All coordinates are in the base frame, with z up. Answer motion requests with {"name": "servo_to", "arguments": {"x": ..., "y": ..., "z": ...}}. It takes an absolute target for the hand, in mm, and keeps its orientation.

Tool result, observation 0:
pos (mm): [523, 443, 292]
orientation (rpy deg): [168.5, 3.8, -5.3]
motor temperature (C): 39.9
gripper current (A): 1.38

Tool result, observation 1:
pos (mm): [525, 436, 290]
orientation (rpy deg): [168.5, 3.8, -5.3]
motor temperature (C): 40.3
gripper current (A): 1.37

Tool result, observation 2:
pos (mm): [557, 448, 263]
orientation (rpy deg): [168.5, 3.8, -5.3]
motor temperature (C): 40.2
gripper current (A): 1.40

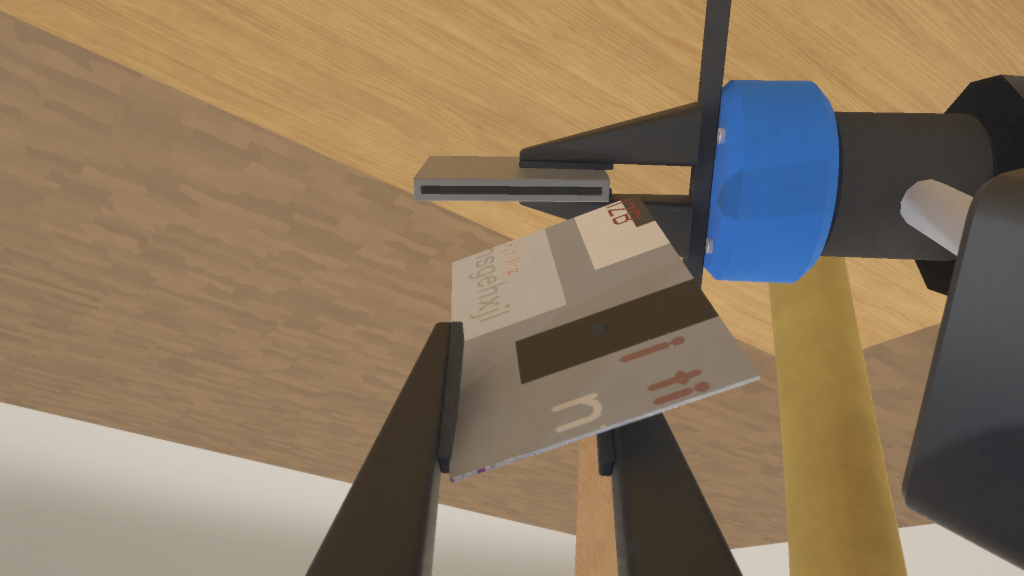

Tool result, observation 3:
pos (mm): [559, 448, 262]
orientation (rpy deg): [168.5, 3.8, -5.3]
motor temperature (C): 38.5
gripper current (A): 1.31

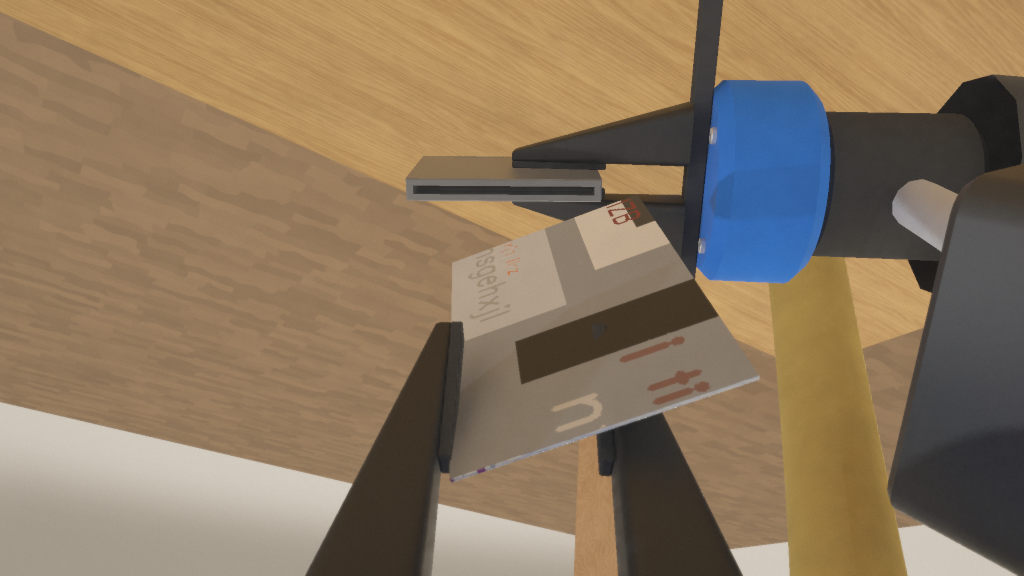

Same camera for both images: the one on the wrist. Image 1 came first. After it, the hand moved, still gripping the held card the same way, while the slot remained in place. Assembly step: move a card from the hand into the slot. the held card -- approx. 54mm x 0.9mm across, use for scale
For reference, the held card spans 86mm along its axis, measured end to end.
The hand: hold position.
{"name": "servo_to", "arguments": {"x": 559, "y": 448, "z": 262}}

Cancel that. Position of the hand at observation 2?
[557, 448, 263]
